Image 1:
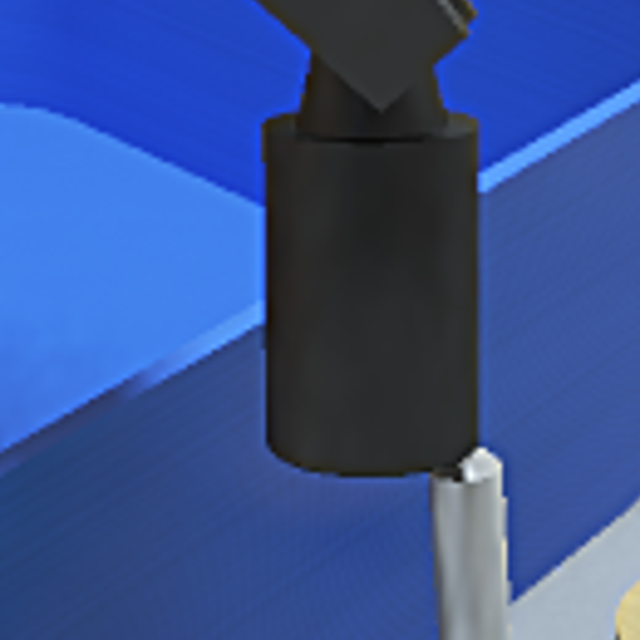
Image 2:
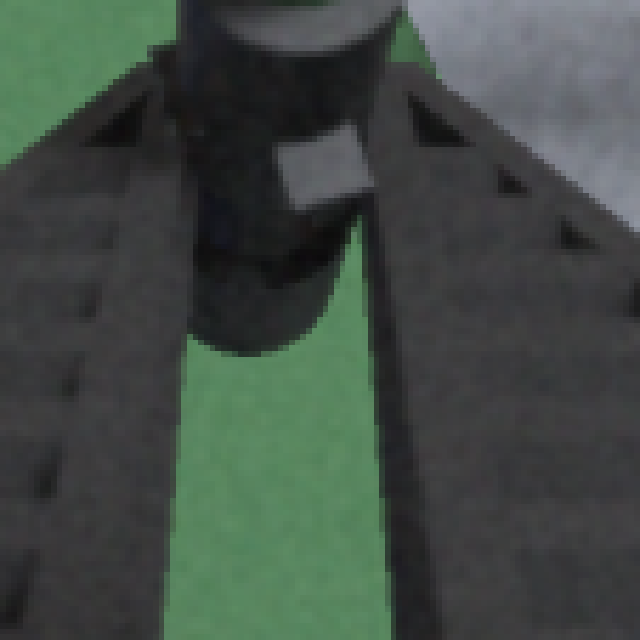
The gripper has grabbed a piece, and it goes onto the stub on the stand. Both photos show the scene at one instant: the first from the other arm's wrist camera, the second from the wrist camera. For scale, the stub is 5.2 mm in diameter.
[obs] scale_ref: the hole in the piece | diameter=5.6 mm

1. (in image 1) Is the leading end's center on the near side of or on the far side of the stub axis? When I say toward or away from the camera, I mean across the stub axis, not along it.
near side

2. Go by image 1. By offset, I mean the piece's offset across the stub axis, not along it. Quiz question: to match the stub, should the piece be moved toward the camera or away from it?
Away from it

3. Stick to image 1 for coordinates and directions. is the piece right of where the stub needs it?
no

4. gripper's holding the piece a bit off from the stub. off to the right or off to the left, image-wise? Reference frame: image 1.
to the left

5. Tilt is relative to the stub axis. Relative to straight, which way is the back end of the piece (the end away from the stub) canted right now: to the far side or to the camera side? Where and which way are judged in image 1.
Far side

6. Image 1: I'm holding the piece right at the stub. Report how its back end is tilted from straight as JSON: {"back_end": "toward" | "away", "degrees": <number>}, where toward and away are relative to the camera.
{"back_end": "away", "degrees": 4}

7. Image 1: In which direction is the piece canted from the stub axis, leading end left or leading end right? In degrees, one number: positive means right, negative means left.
-3
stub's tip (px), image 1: [463, 454]
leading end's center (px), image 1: [373, 443]
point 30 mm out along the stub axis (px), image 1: [437, 35]
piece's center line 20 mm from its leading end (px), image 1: [371, 154]
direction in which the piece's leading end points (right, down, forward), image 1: [0.00, 0.99, 0.13]
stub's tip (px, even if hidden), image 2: [186, 201]
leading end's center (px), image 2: [246, 265]
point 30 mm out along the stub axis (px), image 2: [220, 102]
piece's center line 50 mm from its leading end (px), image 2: [281, 45]
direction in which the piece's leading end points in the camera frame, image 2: [-0.05, 0.46, 0.89]
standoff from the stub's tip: 3 mm
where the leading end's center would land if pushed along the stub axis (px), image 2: [242, 272]
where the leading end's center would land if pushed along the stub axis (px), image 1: [376, 485]

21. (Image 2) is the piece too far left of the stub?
no

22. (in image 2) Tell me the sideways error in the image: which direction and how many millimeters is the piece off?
Right, 5 mm
